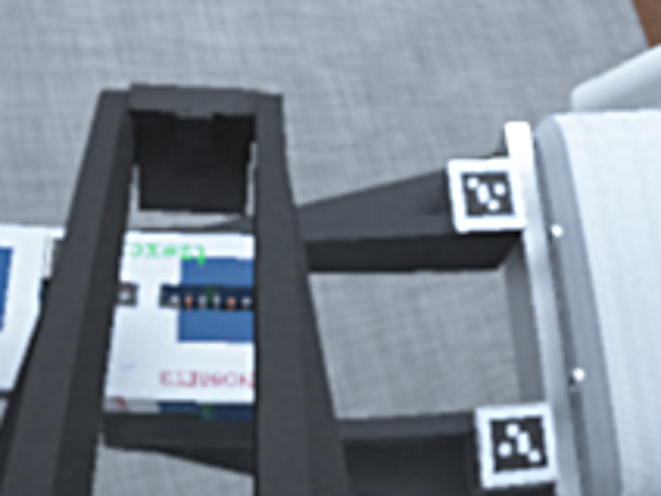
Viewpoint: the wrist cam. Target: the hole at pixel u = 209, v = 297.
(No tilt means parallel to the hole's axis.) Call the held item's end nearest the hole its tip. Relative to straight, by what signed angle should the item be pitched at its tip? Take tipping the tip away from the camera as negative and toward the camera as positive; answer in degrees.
-11.6°
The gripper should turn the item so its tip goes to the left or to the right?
So the tip goes to the right.
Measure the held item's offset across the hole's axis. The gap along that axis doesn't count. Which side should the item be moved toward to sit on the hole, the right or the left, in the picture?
right
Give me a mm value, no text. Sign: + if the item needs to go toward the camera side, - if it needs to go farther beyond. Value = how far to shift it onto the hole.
11.0
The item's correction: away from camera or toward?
Toward the camera.
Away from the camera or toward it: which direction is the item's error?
Away from the camera.
